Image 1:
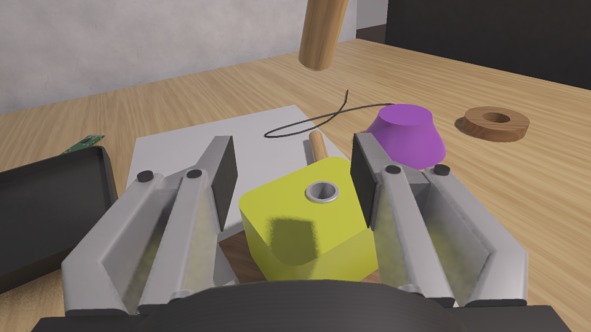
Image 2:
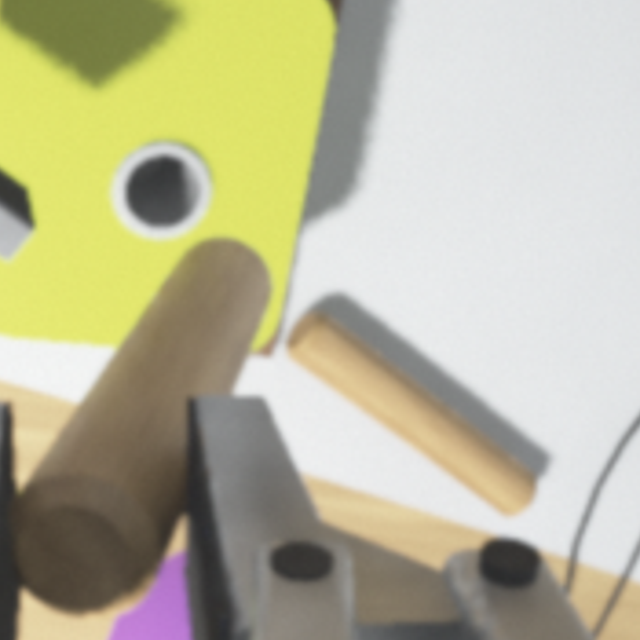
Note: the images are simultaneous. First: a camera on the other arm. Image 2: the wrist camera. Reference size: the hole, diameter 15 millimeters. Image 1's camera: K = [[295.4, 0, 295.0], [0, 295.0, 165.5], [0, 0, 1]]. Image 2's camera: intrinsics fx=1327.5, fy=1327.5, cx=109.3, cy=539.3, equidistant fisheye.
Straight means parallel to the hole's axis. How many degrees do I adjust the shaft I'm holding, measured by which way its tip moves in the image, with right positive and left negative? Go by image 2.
-21°
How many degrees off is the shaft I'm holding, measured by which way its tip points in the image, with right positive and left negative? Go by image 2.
21°
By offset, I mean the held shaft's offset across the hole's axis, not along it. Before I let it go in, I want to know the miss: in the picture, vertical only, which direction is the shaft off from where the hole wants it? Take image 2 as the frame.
Up
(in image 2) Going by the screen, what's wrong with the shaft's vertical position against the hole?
It's high
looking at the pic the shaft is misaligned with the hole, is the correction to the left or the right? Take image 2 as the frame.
to the right
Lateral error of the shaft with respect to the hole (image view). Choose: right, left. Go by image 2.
Left
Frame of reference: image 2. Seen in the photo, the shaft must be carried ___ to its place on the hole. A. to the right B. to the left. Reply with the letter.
A
